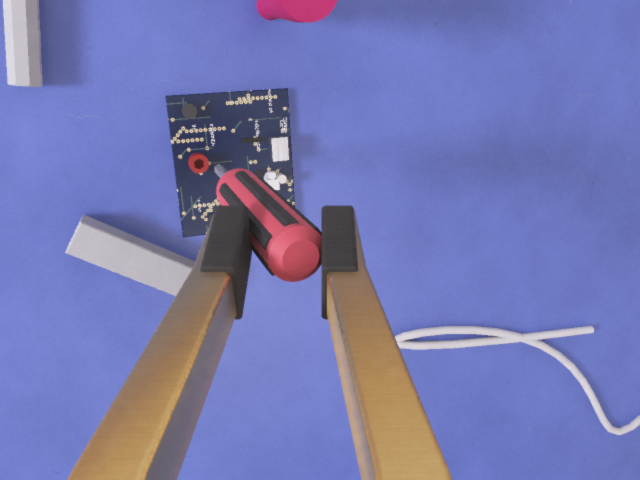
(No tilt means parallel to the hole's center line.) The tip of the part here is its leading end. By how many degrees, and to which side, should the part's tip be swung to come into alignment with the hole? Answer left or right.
5 degrees, right
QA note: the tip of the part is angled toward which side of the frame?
Left
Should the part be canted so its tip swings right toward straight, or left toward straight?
Right
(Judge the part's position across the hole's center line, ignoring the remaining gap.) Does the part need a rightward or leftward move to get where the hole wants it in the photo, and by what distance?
Leftward, 7 mm
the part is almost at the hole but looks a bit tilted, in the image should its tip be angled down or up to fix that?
its tip should be angled down.
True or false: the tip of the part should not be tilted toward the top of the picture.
True
